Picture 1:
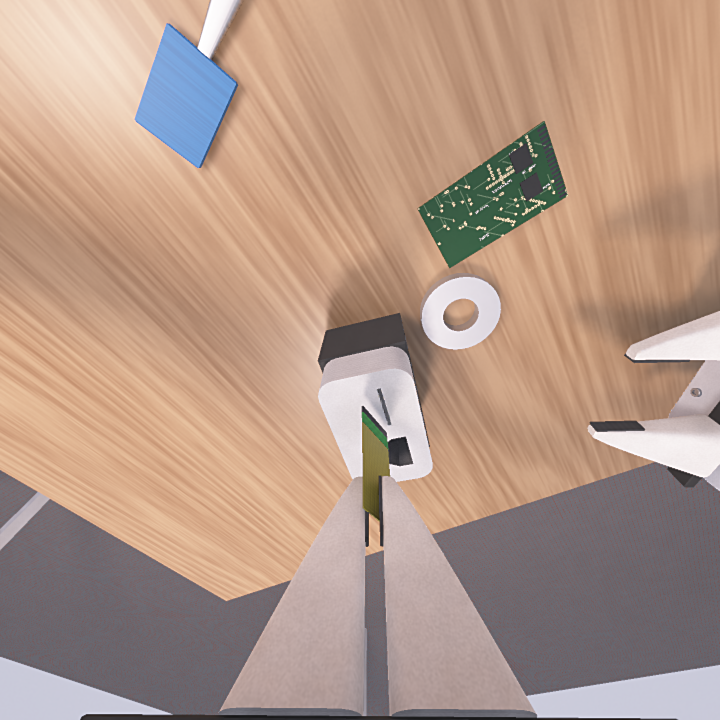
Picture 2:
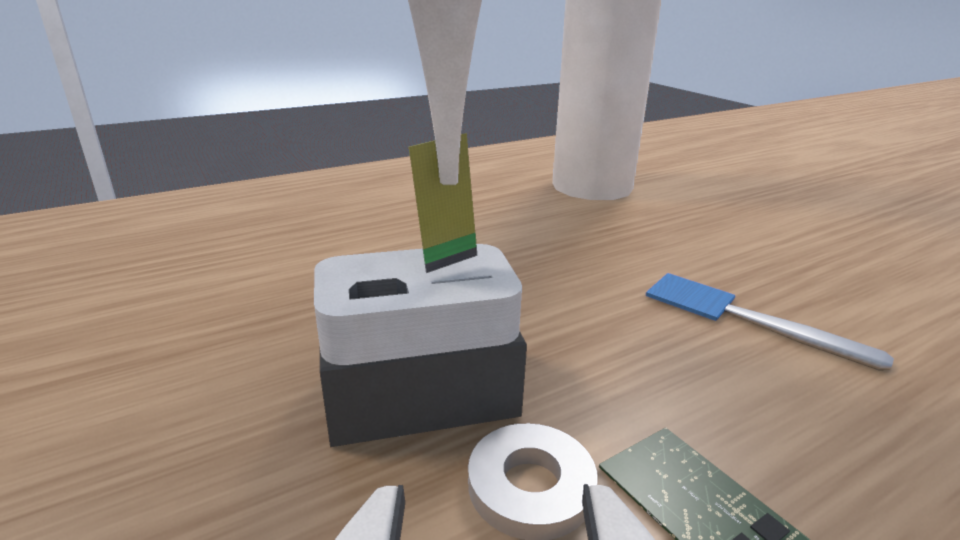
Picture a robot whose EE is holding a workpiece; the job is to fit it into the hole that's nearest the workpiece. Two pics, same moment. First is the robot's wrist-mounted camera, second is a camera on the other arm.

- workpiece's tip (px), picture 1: (374, 419)
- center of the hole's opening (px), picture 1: (384, 407)
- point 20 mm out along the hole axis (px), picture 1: (386, 438)
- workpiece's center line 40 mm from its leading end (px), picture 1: (378, 500)
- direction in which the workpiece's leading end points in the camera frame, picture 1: [-0.01, -0.59, 0.81]
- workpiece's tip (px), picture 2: (452, 263)
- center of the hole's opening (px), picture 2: (462, 279)
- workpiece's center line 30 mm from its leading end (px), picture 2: (443, 189)
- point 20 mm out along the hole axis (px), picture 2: (462, 230)
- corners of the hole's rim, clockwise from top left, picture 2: (431, 281), (491, 275), (492, 277), (432, 283)
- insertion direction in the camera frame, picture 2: [-0.02, 0.88, 0.47]
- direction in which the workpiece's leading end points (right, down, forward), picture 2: [0.07, 0.87, 0.49]
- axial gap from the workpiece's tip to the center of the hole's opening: 4.0 mm
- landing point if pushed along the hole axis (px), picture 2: (452, 273)
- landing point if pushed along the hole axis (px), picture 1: (374, 414)
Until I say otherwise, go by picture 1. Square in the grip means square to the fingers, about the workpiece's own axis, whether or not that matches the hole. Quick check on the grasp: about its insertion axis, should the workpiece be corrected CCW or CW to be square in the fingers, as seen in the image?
CW
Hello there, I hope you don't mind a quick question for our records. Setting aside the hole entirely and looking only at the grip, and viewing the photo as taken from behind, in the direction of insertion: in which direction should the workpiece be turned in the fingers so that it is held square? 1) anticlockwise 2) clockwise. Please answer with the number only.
2
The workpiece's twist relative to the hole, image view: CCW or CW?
CCW
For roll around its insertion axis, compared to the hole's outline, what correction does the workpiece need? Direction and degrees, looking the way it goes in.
Clockwise 17°
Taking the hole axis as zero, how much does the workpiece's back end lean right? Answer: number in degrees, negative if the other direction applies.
1
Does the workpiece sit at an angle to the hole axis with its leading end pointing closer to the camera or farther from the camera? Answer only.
closer
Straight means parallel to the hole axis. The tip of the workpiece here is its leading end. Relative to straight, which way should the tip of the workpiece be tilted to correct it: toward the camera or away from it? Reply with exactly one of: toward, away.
away
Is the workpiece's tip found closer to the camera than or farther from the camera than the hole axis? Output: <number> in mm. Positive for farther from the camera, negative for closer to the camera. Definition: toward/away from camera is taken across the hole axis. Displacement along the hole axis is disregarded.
3.7
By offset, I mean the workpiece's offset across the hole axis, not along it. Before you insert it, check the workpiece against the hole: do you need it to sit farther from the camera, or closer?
Closer
